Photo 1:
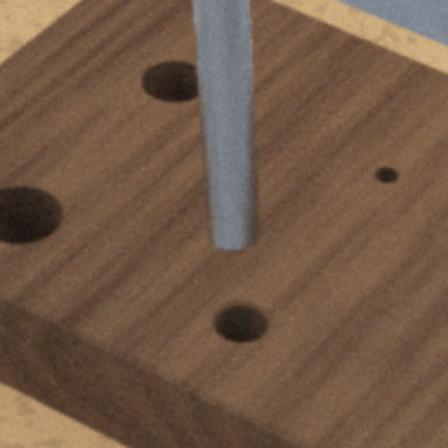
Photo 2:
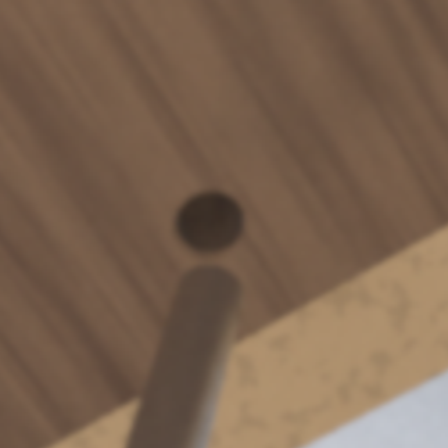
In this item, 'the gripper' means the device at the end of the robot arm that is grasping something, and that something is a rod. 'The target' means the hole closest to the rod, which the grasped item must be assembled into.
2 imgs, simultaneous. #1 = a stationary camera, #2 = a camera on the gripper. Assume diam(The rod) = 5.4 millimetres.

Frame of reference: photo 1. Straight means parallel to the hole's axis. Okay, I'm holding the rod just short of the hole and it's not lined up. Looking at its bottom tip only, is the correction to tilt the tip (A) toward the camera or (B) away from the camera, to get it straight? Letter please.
B

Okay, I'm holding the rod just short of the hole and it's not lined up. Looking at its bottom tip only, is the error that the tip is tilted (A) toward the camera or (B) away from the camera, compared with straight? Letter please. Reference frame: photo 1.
A

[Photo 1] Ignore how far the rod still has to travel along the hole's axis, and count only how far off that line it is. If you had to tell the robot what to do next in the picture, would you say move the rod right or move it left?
I'd say move it right.

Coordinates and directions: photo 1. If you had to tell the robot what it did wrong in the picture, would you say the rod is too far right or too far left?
I'd say it's too far left.

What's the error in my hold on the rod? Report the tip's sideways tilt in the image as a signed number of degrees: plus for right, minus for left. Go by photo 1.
3°

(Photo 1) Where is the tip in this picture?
(234, 240)

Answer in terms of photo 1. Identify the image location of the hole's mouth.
(241, 321)

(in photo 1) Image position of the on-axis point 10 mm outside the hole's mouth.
(242, 250)

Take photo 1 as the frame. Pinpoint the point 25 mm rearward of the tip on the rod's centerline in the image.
(222, 12)

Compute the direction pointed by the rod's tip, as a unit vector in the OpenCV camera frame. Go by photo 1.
[0.01, 0.80, 0.60]

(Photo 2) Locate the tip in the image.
(211, 293)

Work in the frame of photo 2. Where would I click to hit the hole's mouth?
(210, 224)

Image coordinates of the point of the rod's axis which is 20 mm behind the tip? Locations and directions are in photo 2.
(174, 419)

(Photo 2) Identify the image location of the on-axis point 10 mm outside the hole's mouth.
(220, 280)

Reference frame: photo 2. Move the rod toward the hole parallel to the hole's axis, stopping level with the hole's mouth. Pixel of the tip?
(201, 231)

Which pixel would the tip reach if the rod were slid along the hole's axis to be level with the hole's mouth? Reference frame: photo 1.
(233, 318)

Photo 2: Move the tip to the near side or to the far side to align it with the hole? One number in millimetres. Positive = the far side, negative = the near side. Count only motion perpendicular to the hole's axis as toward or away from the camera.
-0.4
